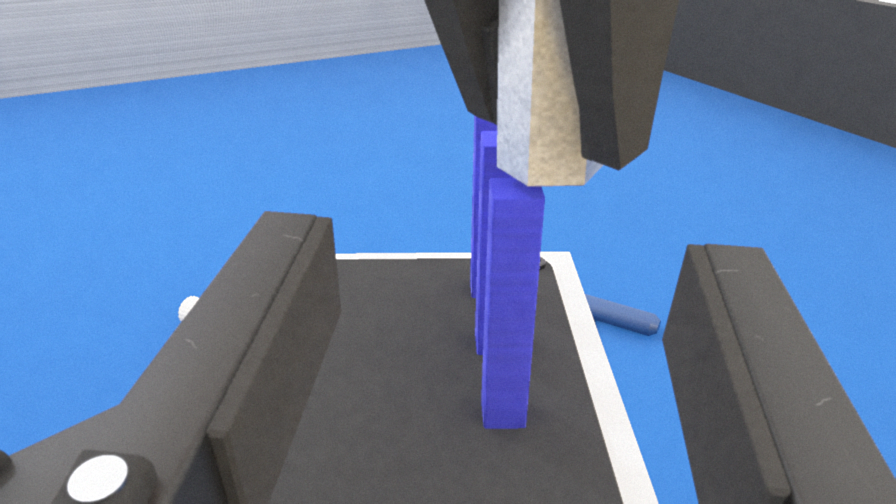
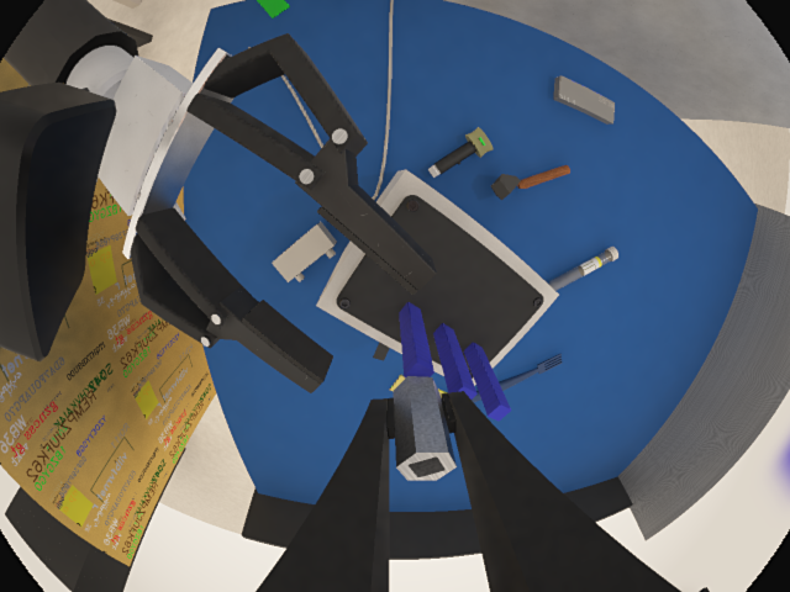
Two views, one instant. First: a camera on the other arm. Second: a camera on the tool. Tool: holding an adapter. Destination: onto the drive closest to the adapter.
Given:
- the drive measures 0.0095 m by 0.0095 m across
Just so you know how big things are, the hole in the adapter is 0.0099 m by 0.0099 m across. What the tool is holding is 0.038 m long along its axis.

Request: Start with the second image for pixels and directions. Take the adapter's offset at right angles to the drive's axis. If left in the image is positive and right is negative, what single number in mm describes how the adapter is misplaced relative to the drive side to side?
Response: +2.0 mm
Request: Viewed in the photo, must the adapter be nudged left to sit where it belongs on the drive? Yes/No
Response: No
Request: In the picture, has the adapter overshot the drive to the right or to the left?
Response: It has overshot to the left.
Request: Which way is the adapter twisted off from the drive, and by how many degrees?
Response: Clockwise, 32.0°
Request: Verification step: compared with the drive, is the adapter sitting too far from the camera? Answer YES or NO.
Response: YES
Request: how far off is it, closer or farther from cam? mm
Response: farther, 7.1 mm
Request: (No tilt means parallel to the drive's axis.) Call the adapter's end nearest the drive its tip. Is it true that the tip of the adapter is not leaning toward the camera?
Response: Yes
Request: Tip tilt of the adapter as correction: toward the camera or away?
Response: As correction, the tip should be tilted 1.6° toward the camera.
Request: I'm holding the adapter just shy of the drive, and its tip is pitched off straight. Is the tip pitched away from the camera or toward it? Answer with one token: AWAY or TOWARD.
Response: AWAY
